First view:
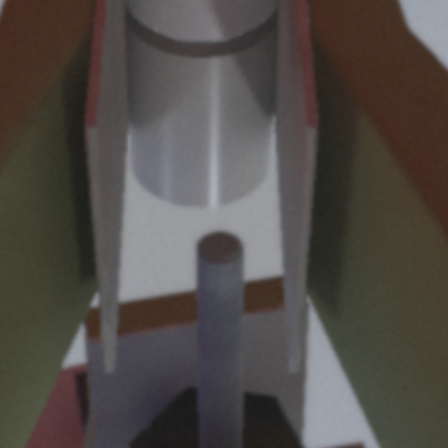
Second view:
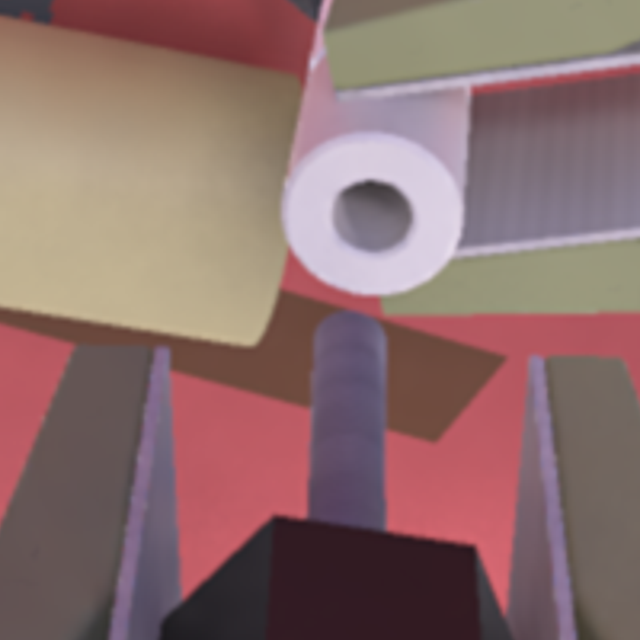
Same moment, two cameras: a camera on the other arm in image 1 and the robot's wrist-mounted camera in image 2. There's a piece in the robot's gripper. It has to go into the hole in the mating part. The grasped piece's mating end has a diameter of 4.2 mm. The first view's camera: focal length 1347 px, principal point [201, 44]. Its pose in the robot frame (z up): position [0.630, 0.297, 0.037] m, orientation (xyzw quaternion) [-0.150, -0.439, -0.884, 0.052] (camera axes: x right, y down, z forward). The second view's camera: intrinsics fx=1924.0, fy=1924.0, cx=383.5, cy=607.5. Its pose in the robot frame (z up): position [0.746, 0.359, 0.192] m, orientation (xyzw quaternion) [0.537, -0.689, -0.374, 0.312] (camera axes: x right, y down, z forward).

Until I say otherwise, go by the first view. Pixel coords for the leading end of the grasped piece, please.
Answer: [219, 244]
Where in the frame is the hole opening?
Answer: [200, 160]
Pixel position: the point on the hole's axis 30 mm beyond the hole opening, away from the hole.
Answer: [198, 389]
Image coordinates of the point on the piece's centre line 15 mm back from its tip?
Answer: [220, 361]
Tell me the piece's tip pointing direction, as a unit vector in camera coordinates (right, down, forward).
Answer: [-0.01, -0.82, -0.57]
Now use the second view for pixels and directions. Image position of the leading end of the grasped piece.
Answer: [349, 337]
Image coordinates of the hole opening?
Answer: [371, 219]
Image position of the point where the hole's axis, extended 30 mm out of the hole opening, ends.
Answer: [333, 506]
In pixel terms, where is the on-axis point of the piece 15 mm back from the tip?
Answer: [346, 489]
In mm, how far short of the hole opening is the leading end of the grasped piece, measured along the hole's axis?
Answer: 11 mm
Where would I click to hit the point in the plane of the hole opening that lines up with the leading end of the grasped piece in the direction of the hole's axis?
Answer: [362, 245]
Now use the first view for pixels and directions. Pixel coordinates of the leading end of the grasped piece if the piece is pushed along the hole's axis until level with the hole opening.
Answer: [221, 153]
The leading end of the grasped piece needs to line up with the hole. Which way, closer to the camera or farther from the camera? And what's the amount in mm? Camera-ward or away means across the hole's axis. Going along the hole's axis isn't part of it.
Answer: 1 mm closer
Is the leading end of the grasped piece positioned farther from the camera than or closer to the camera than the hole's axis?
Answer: farther
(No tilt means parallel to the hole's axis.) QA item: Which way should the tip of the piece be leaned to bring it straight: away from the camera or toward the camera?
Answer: The tip should be leaned 4° toward the camera.
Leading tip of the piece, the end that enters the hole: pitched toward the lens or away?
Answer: Away
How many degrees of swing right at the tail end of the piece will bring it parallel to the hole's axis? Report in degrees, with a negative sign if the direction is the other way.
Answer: -1
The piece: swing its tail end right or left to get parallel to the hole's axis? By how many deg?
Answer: 1° left
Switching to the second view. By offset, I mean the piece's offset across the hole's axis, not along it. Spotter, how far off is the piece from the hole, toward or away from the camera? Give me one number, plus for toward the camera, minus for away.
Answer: -2 mm
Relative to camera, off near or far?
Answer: Far
